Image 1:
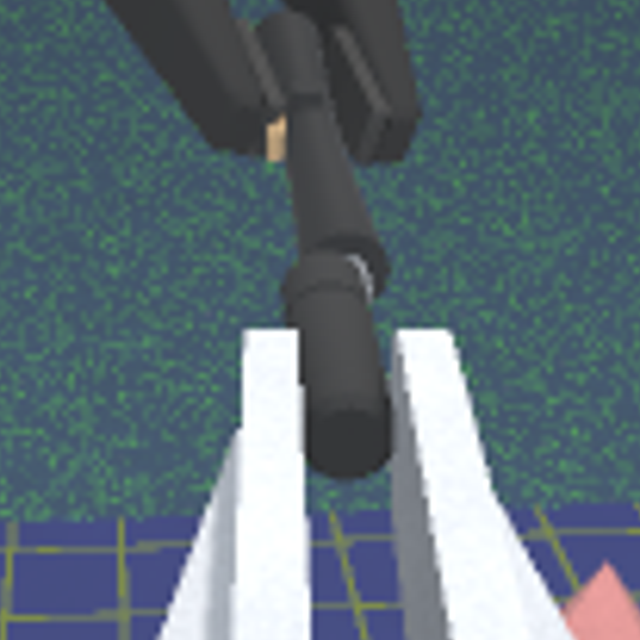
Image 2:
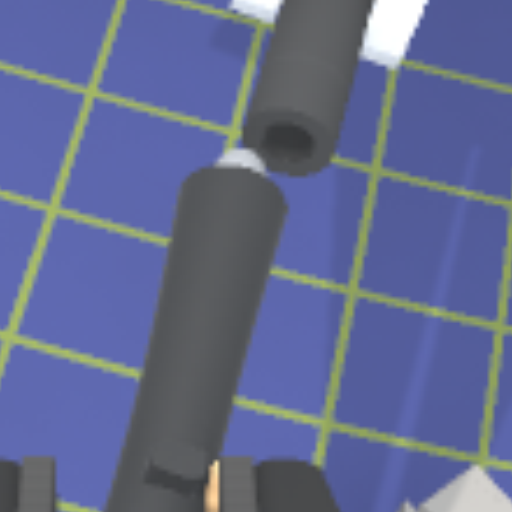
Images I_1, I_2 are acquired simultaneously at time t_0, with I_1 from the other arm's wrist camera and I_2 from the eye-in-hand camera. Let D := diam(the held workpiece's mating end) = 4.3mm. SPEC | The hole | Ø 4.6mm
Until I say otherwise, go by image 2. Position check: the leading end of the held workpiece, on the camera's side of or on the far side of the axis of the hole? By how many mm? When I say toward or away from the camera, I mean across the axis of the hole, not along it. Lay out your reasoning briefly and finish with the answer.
Image 2: leading end at [242, 163], hole at [287, 143]
Image 1: leading end at [352, 301], hole at [323, 289]
Let g be the gap along the axis, d the offset away from image 2's camera, and s the offset to the right in image 2
s ≈ -3.1 mm
In image 2 it looks 2.7 mm out along the axis: 0.73 g + 0.68 d + 0.01 s = 2.7
In image 1 it looks -1.5 mm out along the axis: 0.49 g - 0.85 d + 0.2 s = -1.5
Solving: g = 1.8 mm, d = 2.1 mm
Final answer: far side, 2.1 mm
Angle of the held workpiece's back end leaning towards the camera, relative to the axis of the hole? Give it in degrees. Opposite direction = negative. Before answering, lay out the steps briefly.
If it were straight, the held workpiece would be seen about 48° from end-on
It's seen about 44° from end-on
Its back end leans 48 - 44 = 4° towards the camera, so its leading end points away from the camera
Final answer: 4
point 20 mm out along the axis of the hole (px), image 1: [306, 194]
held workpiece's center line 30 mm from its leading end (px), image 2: [173, 445]
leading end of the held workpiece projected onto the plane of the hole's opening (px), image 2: [246, 149]
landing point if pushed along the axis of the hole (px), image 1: [354, 311]
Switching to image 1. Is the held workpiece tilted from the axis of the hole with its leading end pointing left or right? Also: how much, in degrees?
right, 2°
